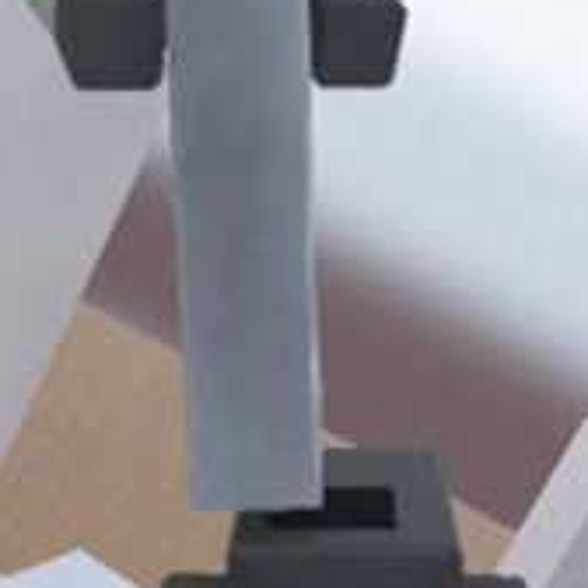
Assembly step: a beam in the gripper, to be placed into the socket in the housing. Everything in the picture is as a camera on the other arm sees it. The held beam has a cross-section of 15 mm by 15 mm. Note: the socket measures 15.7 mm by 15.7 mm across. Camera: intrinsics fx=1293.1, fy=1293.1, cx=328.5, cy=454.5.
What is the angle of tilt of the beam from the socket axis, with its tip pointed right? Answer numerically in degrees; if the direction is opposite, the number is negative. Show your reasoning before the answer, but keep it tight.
Tip at (257, 490)
50 mm back along its center line: (239, 49)
If it were straight, that would be at (250, 49)
The difference has a component of 11.6 px left
At about 9.28 px/mm, that's 11.6 / 9.28 = 1.2 mm
Its rear end leans asin(1.2 / 50) = 1° that way, so its tip points right
=> 1
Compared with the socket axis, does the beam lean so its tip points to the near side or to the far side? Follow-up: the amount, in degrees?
Near side, 2 deg
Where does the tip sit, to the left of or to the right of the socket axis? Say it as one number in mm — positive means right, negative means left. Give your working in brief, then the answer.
Tip at (257, 490), socket at (330, 506)
Gap along the axis ≈ 2.3 mm
Pushed straight in, it lands at (257, 509)
Its miss has a component of 73.0 px left
Scale that way ≈ 8.37 px/mm
Offset = 73.0 / 8.37 = 8.7 mm
=> -8.7
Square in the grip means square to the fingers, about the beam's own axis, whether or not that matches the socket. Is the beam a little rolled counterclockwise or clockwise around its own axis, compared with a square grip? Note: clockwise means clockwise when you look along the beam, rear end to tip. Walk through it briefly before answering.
Across its tip, its midline runs from (194, 492) to (320, 488)
Square in the fingers, that would run from (196, 498) to (316, 482)
So it's rolled about 19° clockwise
=> Clockwise
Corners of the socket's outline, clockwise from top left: (269, 485), (393, 486), (398, 530), (261, 529)
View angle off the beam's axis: 73 deg
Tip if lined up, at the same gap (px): (330, 488)
